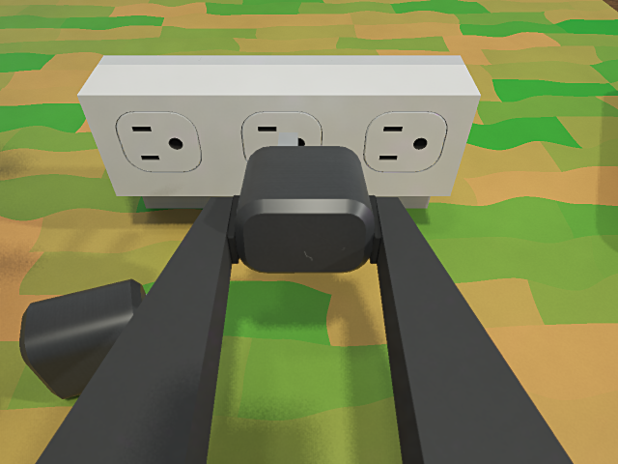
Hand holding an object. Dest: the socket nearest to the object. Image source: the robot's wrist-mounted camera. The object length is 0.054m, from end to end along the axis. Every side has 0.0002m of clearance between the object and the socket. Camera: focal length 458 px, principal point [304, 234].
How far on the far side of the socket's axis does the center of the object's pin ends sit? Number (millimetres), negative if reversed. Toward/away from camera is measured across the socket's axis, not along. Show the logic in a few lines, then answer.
Leading end at [303, 151], socket at [282, 143]
Gap along the axis ≈ 11.1 mm
Pushed straight in, it lands at [303, 133]
Its miss has a component of 11.5 px closer to the camera
Scale that way ≈ 2.3 px/mm
Offset = 11.5 / 2.3 = 5.0 mm
Answer: -5.0
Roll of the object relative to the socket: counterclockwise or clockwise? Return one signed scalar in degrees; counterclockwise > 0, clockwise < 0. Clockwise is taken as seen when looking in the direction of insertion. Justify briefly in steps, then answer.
Across its leading end, its midline runs from [280, 151] to [327, 151]
Matched to the socket, that would run from [280, 151] to [327, 151]
So it's rolled about 0°
Answer: 0
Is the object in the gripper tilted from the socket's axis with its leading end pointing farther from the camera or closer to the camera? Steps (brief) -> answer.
Leading end at [303, 151]
50 mm back along its center line: [304, 234]
If it were straight, that would be at [303, 261]
The difference has a component of 25.1 px closer to the camera
At about 2.55 px/mm, that's 25.1 / 2.55 = 9.8 mm
Its rear end leans asin(9.8 / 50) = 11° that way, so its leading end points farther from the camera
Answer: farther
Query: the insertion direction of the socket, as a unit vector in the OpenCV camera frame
[0.00, -0.72, 0.69]
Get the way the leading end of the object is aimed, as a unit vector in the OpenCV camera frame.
[-0.01, -0.57, 0.82]
